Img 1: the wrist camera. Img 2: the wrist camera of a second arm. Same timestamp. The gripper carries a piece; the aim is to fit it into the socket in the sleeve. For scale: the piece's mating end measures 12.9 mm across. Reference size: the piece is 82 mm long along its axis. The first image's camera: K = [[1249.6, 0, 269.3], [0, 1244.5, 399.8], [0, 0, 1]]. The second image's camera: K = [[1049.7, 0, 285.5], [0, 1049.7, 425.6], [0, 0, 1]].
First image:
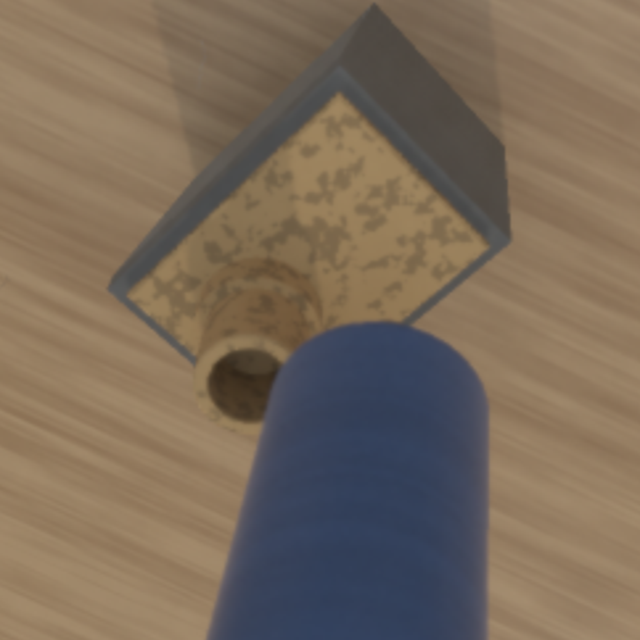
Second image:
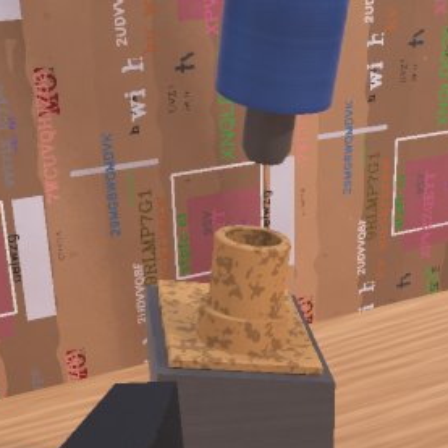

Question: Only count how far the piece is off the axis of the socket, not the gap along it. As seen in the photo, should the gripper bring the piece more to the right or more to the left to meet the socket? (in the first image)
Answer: It should bring it more to the left.
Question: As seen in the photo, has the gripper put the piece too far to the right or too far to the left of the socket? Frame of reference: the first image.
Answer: It has put it too far to the right.
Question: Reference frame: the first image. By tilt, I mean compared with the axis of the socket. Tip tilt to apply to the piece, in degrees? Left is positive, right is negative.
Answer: +5°
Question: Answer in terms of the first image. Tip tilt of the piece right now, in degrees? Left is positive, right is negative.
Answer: -5°
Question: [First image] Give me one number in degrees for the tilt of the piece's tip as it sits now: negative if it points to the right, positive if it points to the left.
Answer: -5°
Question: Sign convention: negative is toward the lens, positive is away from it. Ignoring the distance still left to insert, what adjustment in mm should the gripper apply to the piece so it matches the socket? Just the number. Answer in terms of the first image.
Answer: 15.2
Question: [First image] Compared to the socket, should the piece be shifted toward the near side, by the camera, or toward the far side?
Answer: Toward the far side, 15.2 mm.
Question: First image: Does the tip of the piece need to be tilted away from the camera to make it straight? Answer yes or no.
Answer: yes
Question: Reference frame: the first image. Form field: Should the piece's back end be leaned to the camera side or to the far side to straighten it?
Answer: The back end should be leaned 5° to the camera side.
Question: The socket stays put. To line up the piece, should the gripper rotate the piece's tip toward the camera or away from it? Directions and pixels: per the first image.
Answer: Rotate the tip 5° away from the camera.
